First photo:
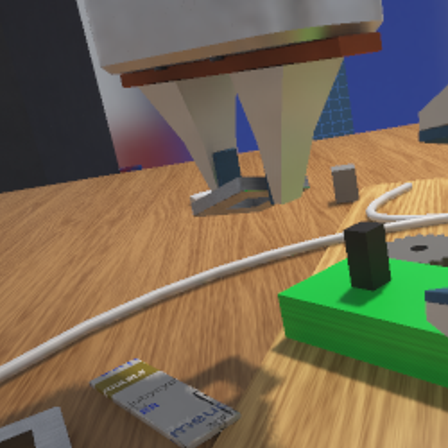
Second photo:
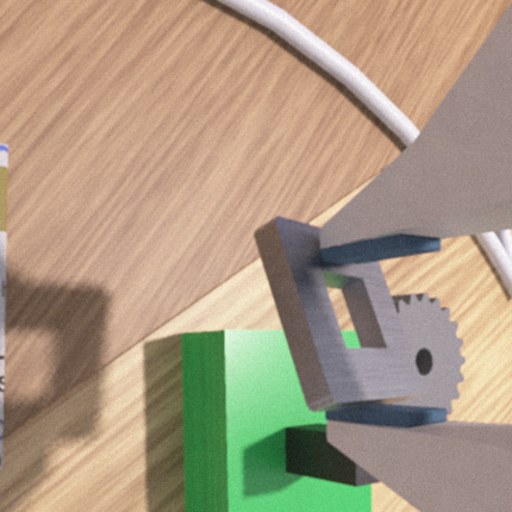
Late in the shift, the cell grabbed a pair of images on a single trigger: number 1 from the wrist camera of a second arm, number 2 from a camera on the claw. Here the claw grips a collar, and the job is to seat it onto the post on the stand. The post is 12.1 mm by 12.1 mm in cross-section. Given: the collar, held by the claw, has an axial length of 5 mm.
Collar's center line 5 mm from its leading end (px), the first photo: (249, 190)
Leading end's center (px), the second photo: (332, 321)

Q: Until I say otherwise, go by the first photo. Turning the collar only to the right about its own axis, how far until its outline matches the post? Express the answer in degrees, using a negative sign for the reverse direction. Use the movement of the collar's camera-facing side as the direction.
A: -1
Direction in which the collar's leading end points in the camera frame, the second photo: [-0.71, 0.37, 0.60]

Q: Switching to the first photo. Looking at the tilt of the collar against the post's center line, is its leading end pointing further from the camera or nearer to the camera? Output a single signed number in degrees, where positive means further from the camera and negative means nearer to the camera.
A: -24

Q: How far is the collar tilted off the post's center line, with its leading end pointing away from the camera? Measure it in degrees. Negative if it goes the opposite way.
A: -24
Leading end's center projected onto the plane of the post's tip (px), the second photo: (277, 325)

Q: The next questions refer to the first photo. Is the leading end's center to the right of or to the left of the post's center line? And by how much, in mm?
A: 43.0 mm left

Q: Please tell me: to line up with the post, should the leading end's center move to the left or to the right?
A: Right
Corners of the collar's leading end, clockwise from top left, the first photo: (192, 217), (241, 191), (311, 188), (260, 212)
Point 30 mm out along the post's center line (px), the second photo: (485, 475)
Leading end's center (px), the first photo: (252, 202)

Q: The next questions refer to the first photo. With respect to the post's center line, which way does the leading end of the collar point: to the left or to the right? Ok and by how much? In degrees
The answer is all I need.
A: 4° right

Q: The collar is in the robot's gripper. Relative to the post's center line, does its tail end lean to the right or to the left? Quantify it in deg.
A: 4° left
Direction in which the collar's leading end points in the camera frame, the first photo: [0.25, 0.96, -0.12]
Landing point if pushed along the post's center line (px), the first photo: (259, 241)
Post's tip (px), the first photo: (363, 226)
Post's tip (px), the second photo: (373, 458)
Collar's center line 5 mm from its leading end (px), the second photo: (353, 311)
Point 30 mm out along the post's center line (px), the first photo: (353, 154)
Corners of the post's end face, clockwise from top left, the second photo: (355, 435), (389, 430), (390, 480), (356, 487)
